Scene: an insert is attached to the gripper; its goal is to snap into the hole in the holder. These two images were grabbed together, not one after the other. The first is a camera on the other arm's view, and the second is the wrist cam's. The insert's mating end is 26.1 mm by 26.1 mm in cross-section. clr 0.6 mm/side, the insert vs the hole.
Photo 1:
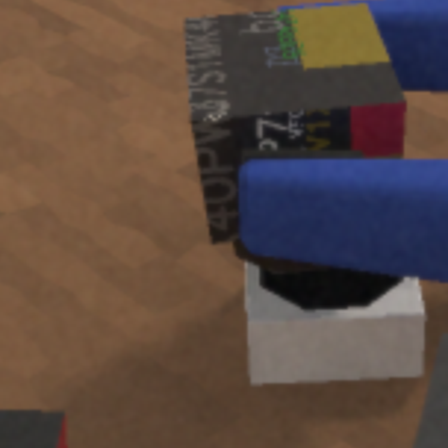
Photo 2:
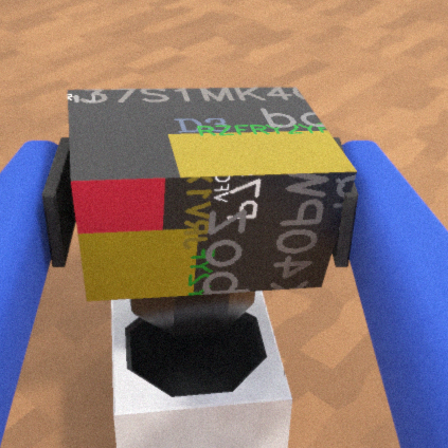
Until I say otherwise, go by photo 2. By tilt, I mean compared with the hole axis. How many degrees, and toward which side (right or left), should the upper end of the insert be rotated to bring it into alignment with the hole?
3° to the left

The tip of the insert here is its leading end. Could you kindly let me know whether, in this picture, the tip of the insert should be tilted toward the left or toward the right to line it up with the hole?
The tip should be tilted toward the right.

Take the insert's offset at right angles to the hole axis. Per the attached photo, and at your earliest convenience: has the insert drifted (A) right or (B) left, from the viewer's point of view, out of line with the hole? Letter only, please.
B

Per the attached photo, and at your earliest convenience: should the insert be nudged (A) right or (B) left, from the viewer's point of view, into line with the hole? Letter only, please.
A

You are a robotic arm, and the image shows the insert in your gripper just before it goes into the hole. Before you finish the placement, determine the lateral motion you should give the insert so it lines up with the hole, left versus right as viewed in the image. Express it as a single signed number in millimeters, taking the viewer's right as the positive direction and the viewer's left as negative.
+1 mm

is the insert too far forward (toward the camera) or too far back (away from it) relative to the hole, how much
too far back, 7 mm

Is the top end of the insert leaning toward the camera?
No
